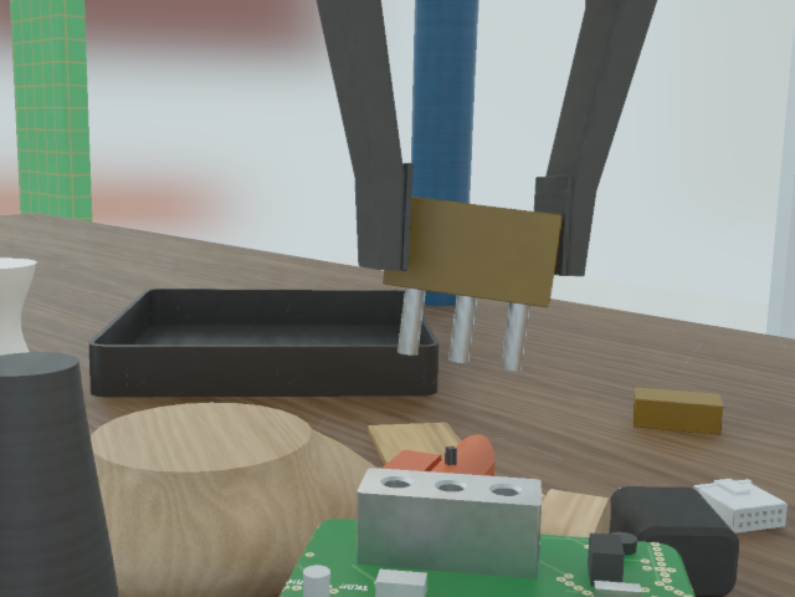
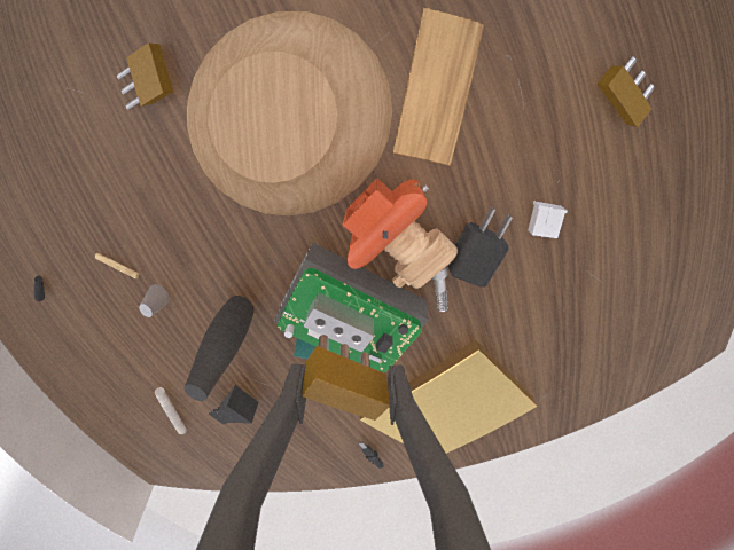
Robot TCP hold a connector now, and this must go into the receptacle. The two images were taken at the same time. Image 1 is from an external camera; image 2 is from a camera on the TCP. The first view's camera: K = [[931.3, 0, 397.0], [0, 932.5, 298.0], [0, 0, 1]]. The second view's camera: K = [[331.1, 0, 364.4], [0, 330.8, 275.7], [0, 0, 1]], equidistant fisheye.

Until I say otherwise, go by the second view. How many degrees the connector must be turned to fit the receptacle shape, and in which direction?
4° counterclockwise
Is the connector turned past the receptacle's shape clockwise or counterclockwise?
clockwise
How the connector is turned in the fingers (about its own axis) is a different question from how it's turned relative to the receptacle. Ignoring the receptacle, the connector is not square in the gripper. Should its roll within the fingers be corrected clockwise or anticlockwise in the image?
Anticlockwise
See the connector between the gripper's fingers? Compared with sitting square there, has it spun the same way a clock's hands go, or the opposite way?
It has spun the same way as a clock's hands, by 32°.
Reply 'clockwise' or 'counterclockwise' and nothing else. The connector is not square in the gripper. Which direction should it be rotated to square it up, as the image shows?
counterclockwise
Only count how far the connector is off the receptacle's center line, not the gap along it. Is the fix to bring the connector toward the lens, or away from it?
Away from the lens, 12.0 mm.
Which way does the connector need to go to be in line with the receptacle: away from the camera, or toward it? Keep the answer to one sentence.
It needs to go away from the camera.
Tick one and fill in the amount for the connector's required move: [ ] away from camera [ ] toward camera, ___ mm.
Away from camera, 12.0 mm
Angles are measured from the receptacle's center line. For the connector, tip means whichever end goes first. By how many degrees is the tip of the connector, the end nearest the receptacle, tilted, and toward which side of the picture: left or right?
7° to the left
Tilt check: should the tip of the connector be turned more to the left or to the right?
right
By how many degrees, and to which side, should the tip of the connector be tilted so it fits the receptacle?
7° to the right
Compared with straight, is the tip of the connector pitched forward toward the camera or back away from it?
The tip is pitched back away from the camera.
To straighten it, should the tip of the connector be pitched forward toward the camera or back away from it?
The tip should be pitched forward toward the camera.
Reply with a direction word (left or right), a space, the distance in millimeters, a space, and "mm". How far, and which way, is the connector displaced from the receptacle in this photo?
right 4.4 mm
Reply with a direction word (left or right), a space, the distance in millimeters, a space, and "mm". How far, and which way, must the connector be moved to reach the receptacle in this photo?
left 4.4 mm
